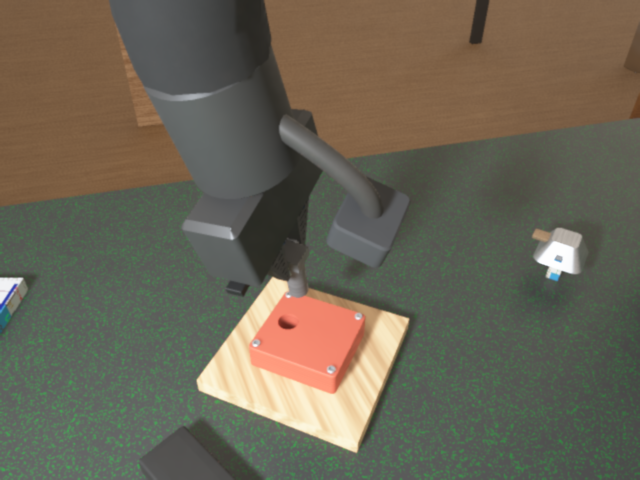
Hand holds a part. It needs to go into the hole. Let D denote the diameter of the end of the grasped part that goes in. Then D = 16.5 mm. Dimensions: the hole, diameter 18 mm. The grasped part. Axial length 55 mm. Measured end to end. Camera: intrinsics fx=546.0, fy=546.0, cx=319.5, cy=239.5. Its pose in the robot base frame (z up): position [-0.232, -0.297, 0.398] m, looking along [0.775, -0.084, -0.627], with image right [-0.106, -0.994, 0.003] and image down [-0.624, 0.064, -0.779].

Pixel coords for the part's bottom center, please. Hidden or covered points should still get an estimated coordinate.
(298,290)
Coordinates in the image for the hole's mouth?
(288,321)
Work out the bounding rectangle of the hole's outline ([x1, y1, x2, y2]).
[277, 314, 298, 329]
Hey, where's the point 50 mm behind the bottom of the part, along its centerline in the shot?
(292,255)
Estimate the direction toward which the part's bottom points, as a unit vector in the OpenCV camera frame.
[0.07, 0.60, 0.80]
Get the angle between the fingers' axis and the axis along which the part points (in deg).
9.2°
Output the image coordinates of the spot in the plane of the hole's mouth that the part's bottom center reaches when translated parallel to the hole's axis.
(299,314)
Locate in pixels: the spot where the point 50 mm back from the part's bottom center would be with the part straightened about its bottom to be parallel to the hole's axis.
(297,243)
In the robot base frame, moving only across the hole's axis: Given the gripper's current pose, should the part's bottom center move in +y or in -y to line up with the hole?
+y
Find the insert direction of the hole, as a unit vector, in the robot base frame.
[0.00, 0.00, -1.00]
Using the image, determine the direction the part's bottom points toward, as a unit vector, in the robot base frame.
[0.24, -0.10, -0.97]
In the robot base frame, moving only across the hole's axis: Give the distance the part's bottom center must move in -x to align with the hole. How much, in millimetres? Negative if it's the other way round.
8
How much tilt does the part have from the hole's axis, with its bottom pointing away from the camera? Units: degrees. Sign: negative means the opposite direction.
14.3
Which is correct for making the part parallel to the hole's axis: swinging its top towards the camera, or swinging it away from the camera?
Away
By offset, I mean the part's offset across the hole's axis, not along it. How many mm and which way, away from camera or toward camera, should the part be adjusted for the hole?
8 mm toward the camera.
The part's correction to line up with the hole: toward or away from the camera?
Toward
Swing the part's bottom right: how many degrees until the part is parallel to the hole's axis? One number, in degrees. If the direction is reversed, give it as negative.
-4.9
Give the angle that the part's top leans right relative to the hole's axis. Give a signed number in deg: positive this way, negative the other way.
-4.9
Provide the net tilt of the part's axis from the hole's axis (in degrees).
15.1°
